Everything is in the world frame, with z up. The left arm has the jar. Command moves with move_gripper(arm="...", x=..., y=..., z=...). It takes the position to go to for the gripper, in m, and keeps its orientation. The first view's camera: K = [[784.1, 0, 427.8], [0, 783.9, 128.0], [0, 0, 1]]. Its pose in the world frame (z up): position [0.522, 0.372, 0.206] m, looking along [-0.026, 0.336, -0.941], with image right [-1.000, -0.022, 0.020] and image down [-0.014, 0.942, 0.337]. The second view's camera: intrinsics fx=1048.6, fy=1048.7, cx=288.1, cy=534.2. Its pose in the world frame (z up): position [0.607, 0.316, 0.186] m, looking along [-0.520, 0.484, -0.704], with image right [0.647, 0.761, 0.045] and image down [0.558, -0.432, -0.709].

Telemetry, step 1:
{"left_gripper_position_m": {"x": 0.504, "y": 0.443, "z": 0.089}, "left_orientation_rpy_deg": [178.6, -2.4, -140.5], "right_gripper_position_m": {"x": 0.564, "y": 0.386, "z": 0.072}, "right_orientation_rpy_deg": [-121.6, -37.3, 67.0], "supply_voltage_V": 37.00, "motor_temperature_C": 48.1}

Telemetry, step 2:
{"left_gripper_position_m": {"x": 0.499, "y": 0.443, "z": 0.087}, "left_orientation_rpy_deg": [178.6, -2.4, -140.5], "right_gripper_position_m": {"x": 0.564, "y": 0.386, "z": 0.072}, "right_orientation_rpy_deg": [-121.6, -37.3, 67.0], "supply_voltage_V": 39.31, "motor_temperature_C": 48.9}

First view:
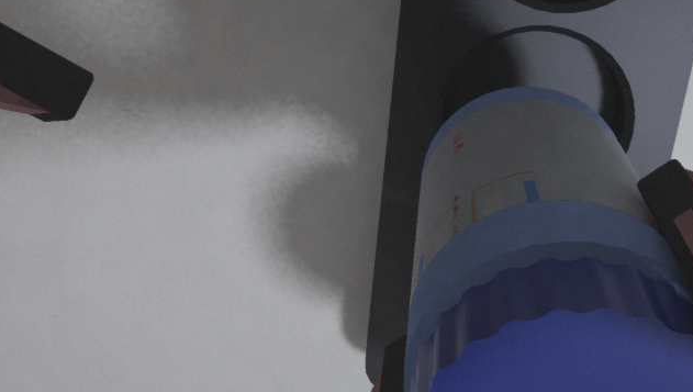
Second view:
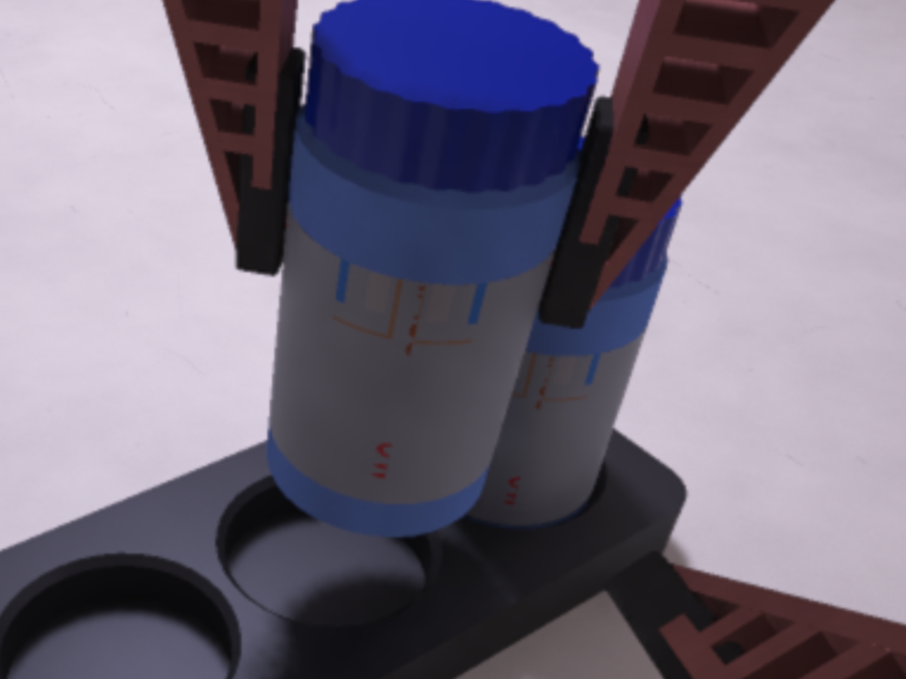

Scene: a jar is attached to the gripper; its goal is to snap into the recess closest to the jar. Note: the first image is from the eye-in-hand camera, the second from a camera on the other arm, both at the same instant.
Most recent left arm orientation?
[178.6, -2.4, -140.5]
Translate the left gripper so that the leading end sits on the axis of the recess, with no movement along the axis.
move_gripper(arm="left", x=0.493, y=0.438, z=0.087)
